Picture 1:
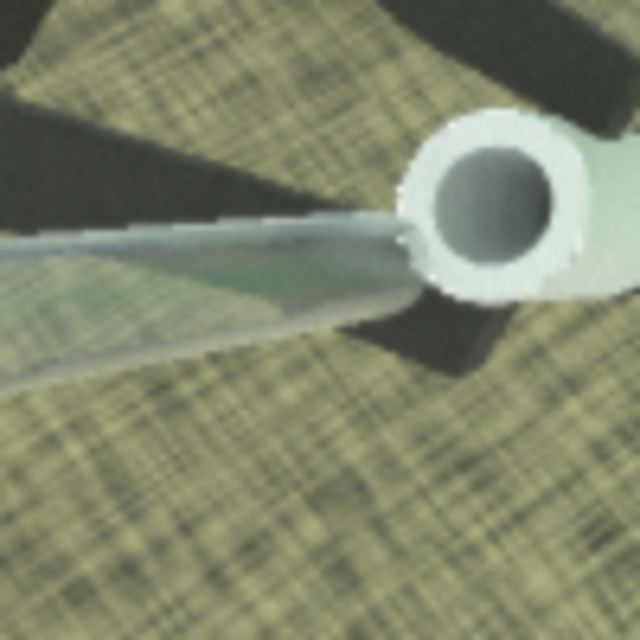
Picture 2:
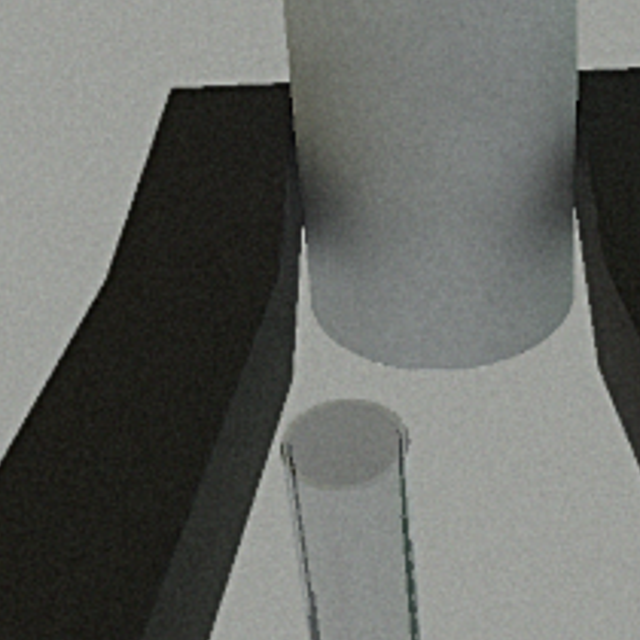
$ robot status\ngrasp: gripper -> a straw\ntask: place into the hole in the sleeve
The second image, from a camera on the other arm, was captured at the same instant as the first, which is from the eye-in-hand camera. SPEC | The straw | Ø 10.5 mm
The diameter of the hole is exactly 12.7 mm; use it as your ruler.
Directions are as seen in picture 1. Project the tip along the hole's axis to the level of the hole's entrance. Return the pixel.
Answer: (430, 263)

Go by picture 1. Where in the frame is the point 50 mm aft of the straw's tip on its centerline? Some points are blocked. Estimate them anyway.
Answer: (145, 296)

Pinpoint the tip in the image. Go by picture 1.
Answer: (376, 264)

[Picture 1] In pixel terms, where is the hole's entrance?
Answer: (493, 205)

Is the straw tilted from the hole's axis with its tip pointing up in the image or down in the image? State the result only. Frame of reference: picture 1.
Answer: Up

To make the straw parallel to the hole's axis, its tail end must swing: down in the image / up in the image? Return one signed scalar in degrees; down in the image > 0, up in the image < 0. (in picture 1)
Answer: -2

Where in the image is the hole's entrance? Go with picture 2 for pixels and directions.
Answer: (442, 295)

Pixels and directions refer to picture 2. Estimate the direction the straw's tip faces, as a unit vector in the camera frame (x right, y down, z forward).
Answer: [-0.06, -0.77, -0.64]

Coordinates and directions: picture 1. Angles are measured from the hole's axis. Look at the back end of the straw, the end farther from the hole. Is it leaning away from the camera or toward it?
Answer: Toward it

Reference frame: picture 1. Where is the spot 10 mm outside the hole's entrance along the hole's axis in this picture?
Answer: (453, 203)

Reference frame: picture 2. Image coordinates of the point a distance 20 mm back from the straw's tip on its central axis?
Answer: (361, 600)

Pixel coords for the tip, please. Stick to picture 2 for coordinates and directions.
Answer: (344, 443)

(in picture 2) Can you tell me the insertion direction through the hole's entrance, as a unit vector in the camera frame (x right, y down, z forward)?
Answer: [-0.05, -0.83, -0.55]

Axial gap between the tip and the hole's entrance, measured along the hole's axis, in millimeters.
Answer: 12.5 mm

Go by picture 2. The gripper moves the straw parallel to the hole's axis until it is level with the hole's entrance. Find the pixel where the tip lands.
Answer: (334, 318)

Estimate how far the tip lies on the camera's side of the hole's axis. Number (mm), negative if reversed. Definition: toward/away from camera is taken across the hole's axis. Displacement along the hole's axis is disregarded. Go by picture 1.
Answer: -6.1

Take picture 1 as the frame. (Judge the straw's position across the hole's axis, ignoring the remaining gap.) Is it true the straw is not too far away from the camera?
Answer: No

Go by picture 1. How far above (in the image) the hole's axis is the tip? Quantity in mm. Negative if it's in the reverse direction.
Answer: -6.3

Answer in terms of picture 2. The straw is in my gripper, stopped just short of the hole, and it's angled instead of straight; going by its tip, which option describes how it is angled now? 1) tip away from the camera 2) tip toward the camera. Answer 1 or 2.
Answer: 2

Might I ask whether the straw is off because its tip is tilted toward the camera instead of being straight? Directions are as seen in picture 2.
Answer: Yes
